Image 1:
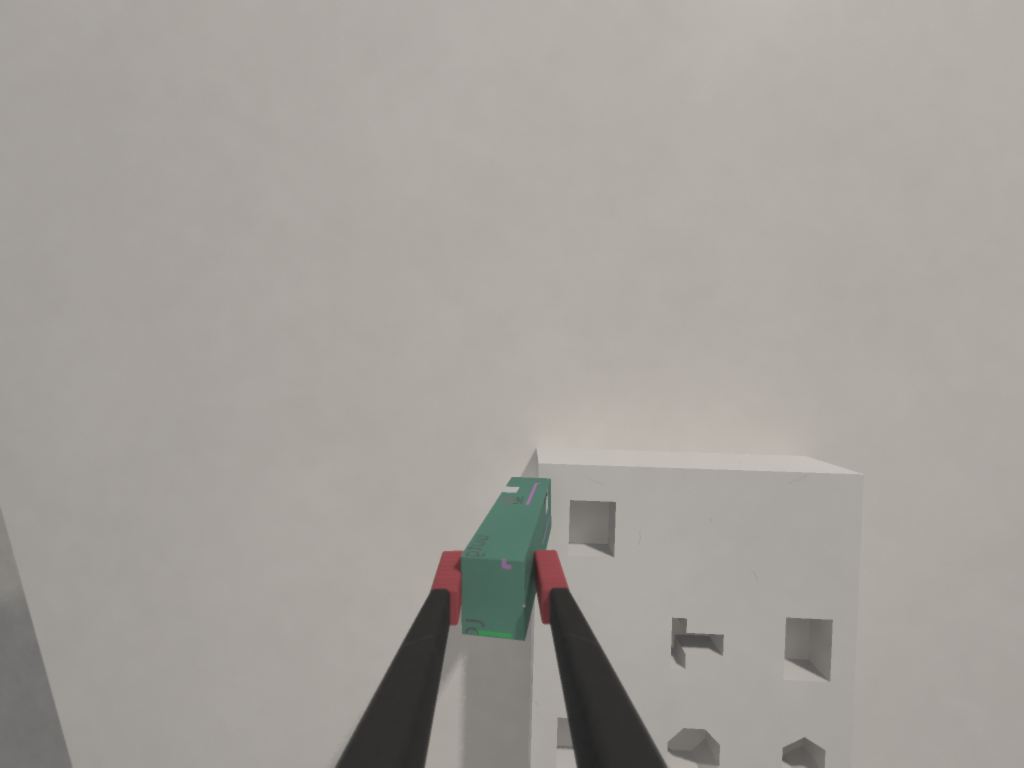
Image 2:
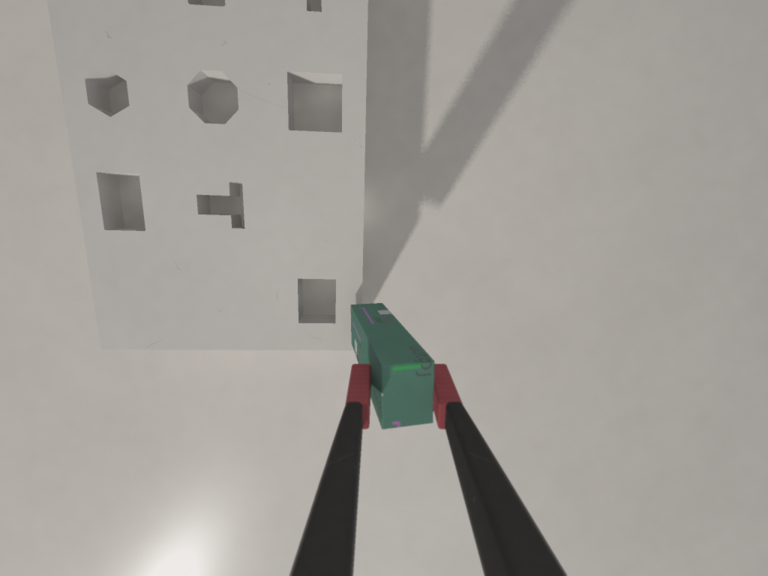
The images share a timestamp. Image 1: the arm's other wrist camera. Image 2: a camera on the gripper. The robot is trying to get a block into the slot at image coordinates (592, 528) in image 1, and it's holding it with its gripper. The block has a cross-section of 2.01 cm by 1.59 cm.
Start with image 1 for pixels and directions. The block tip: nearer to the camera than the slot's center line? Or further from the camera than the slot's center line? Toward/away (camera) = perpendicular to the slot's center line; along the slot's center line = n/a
Nearer
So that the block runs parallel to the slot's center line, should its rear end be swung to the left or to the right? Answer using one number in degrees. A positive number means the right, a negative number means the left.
8
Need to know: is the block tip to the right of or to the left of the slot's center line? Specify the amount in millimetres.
21.1 mm left
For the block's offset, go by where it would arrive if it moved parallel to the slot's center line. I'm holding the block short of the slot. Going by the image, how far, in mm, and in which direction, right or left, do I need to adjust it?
21.1 mm, right
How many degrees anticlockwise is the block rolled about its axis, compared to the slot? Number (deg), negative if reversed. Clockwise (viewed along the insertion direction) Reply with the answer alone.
2
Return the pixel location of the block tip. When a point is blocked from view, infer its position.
(531, 502)
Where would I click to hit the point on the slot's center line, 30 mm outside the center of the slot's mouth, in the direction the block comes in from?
(604, 559)
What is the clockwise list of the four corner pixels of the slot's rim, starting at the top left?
(569, 500), (616, 501), (614, 557), (568, 555)
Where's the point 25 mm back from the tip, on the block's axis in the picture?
(522, 524)
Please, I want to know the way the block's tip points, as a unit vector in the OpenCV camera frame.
[0.19, -0.06, 0.98]
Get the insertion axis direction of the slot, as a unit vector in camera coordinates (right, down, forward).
[0.04, -0.02, 1.00]
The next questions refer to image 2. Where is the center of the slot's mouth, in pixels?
(317, 301)
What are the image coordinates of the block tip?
(366, 323)
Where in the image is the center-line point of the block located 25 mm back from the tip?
(376, 339)
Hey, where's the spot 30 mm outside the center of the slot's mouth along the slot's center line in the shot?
(308, 321)
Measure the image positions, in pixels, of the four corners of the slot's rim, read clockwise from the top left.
(297, 278), (335, 279), (335, 323), (298, 323)
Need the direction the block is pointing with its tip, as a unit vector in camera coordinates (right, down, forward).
[-0.20, -0.18, 0.96]
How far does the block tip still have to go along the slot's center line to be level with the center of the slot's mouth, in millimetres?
1.6 mm
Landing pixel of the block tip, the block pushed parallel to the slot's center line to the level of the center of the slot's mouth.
(366, 322)
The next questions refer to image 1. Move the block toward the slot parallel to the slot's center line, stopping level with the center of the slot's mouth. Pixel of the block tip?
(531, 500)
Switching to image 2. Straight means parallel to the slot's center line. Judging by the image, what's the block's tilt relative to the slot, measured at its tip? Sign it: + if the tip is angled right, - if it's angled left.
-8°
